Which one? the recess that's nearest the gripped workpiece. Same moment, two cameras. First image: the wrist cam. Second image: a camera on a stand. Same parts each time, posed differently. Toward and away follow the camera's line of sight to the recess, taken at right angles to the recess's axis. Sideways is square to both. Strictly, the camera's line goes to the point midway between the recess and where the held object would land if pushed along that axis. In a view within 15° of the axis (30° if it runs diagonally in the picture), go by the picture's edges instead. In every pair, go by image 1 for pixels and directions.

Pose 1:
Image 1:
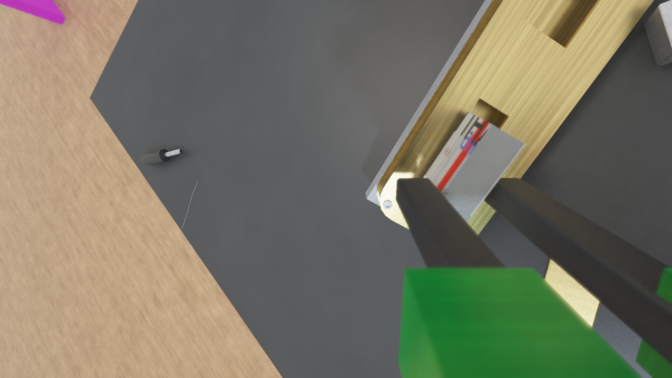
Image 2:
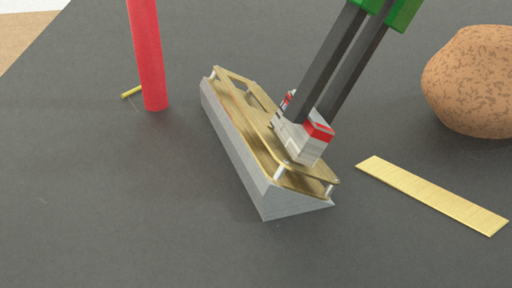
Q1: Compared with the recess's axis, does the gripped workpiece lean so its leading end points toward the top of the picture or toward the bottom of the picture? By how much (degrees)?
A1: Up, 3°
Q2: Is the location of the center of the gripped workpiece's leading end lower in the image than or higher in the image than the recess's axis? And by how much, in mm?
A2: Lower, 4.6 mm
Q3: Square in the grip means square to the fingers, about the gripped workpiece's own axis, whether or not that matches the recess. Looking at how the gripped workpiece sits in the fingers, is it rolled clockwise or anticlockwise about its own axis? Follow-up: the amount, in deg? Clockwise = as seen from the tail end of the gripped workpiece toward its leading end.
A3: Clockwise, 29°
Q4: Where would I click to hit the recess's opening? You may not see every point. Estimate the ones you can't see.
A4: [460, 157]
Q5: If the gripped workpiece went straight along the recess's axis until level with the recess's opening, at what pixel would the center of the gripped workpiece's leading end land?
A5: [445, 167]
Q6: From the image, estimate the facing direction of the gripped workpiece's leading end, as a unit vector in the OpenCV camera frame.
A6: [0.03, -0.36, 0.93]

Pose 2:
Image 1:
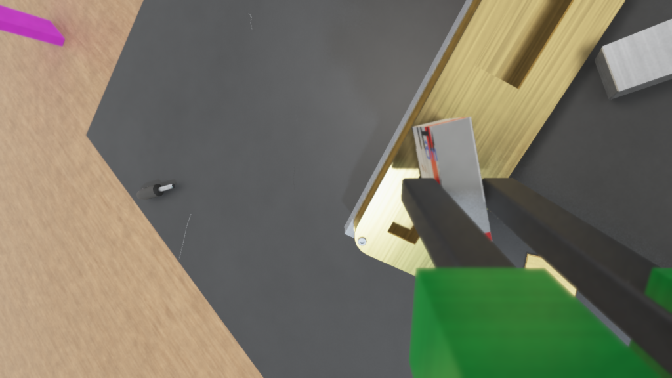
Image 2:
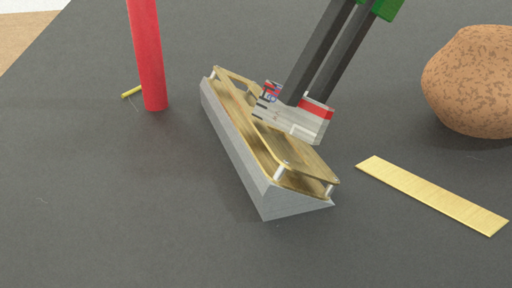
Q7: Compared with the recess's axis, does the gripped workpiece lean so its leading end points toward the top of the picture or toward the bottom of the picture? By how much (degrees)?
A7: Down, 9°
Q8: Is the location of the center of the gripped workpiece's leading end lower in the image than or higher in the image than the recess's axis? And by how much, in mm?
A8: Higher, 9.5 mm
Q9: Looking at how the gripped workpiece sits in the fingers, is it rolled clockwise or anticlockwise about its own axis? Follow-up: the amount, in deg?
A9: Anticlockwise, 13°
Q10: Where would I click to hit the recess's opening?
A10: [427, 194]
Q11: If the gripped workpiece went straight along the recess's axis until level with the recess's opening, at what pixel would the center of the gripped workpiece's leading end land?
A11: [435, 174]
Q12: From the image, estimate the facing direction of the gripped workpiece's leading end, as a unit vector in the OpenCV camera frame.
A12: [-0.05, -0.16, 0.99]

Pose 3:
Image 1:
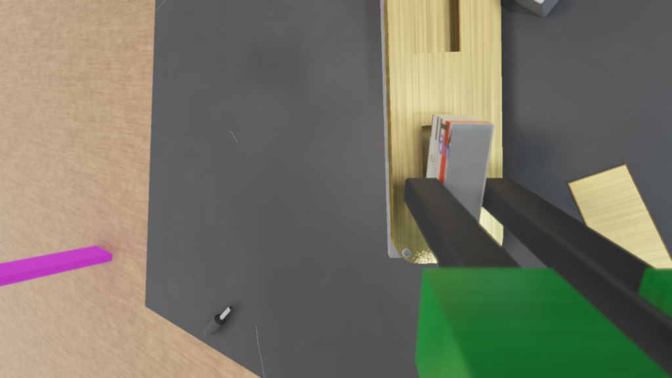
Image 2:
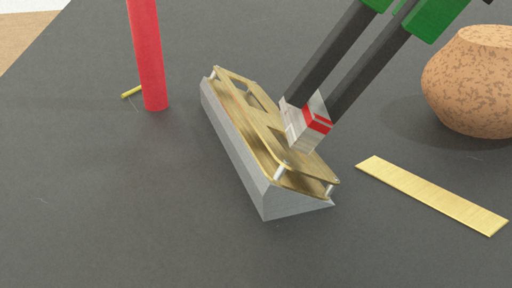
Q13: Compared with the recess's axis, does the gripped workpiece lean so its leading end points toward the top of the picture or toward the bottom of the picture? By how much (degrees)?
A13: Up, 14°
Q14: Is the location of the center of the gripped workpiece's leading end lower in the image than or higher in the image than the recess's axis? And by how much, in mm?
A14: Higher, 3.4 mm
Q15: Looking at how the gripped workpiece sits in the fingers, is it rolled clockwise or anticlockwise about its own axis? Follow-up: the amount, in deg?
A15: Clockwise, 1°
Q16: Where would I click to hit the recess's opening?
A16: [439, 178]
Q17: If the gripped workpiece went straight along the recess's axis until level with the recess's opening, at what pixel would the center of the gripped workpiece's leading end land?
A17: [437, 171]
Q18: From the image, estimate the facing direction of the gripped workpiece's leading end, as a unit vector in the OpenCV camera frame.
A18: [0.00, -0.31, 0.95]

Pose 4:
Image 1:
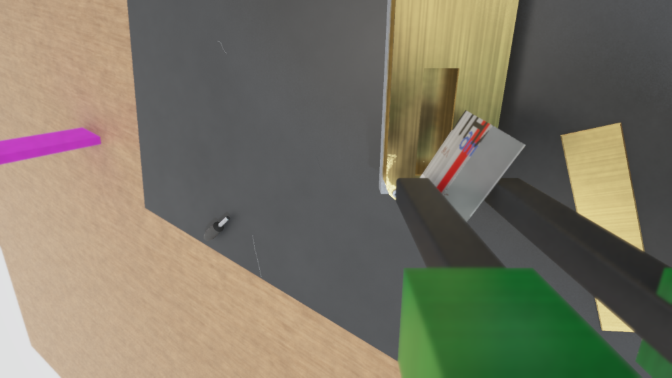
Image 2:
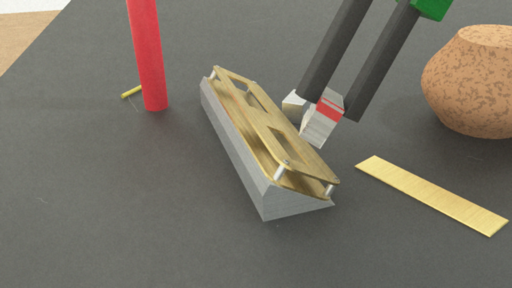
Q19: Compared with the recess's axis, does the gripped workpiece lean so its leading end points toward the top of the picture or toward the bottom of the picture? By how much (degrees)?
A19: Up, 2°
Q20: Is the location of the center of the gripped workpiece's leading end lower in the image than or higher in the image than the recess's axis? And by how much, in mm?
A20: Lower, 15.1 mm
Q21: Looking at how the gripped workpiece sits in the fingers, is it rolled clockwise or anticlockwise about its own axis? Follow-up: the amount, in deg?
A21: Clockwise, 28°
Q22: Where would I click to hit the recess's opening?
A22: [436, 124]
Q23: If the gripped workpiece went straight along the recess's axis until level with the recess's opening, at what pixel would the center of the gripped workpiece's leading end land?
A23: [434, 156]
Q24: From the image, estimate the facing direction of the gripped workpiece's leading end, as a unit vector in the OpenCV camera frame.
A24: [-0.02, -0.40, 0.92]

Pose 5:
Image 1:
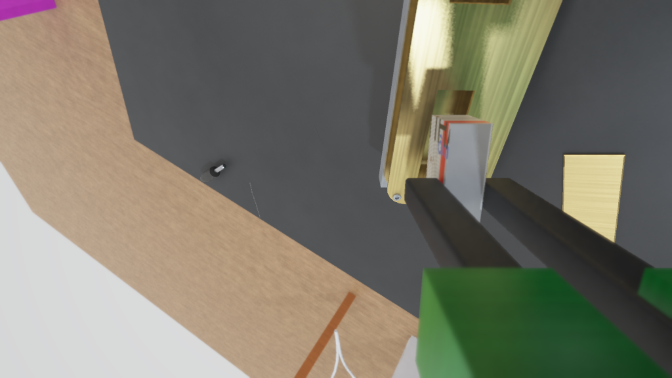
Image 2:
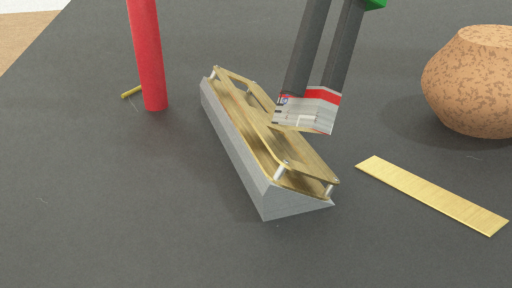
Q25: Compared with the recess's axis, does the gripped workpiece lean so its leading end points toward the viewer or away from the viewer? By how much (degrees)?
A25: Away, 21°
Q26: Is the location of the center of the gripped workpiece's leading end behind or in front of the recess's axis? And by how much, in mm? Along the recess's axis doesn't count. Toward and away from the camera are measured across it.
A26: Behind, 4.1 mm
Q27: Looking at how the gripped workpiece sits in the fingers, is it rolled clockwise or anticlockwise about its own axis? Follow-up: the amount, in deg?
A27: 0°
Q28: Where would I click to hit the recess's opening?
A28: [442, 141]
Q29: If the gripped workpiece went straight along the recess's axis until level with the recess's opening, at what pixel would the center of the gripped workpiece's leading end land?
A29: [435, 151]
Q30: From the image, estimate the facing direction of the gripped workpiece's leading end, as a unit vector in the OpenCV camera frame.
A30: [0.00, -0.31, 0.95]

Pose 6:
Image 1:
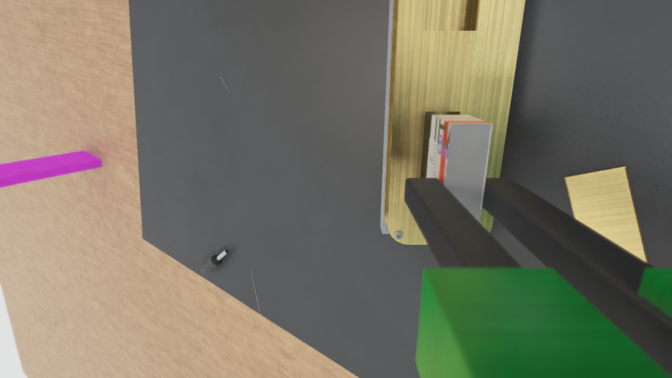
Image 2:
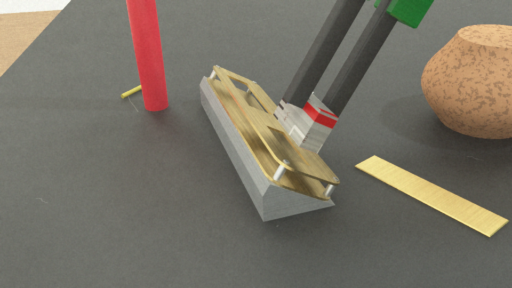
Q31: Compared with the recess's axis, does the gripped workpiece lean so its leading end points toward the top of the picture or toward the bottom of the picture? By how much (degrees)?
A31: 0°
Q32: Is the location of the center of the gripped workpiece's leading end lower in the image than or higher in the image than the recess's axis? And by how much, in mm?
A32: 0.0 mm
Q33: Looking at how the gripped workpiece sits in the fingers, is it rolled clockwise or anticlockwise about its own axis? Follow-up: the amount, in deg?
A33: 0°
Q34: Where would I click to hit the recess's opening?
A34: [438, 166]
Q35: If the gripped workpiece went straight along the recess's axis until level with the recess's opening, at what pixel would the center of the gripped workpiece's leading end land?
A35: [438, 166]
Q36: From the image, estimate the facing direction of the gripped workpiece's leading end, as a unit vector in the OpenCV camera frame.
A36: [0.00, -0.31, 0.95]
